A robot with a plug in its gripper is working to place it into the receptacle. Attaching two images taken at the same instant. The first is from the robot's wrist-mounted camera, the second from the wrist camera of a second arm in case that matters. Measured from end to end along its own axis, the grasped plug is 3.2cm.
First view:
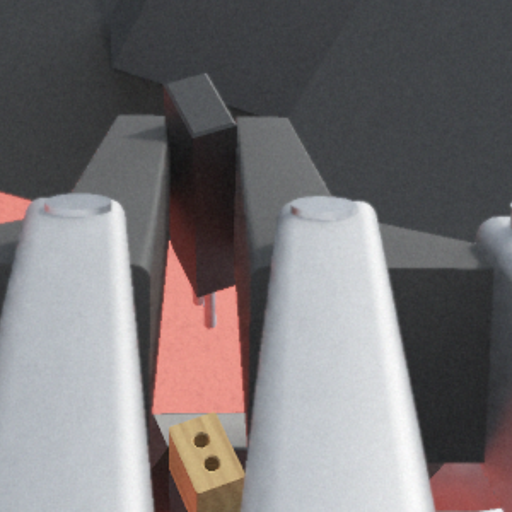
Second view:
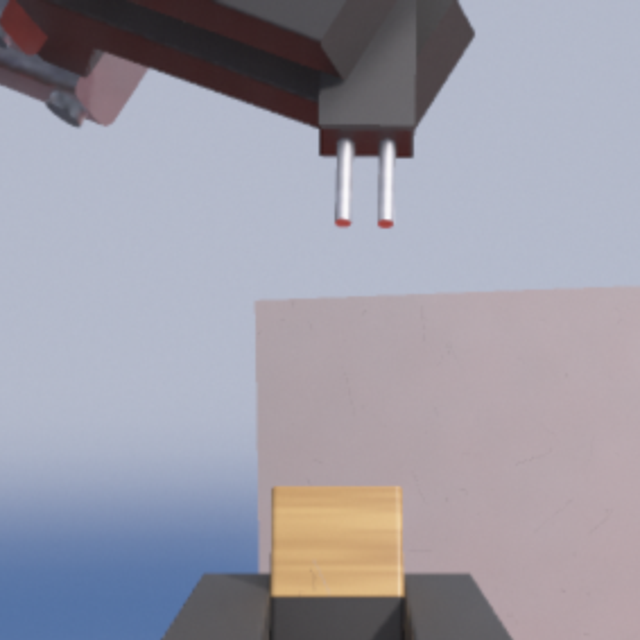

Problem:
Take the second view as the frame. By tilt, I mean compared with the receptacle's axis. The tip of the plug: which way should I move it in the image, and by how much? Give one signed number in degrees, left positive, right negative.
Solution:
-2°

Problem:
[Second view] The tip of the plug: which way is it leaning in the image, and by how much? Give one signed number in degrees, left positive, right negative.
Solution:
2°

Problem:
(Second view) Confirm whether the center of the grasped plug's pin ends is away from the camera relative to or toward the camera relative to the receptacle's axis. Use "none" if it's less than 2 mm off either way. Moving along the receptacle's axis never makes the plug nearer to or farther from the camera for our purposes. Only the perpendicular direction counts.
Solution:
none

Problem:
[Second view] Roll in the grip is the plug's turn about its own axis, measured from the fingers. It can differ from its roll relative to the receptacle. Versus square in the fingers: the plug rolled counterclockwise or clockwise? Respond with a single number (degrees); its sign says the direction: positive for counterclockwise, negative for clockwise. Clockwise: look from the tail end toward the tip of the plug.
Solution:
22
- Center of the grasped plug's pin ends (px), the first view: (204, 312)
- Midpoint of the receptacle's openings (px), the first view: (206, 451)
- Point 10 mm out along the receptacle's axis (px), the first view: (207, 405)
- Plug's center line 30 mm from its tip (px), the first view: (199, 118)
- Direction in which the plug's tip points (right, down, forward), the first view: [-0.01, 0.73, 0.69]
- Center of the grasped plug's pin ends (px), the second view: (364, 223)
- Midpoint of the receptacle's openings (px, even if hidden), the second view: (336, 503)
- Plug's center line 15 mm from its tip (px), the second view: (368, 74)
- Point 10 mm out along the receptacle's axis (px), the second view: (336, 388)
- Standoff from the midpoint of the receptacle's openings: 25 mm
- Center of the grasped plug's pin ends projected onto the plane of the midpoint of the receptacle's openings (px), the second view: (366, 501)
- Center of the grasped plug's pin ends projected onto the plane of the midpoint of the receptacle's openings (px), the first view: (202, 435)
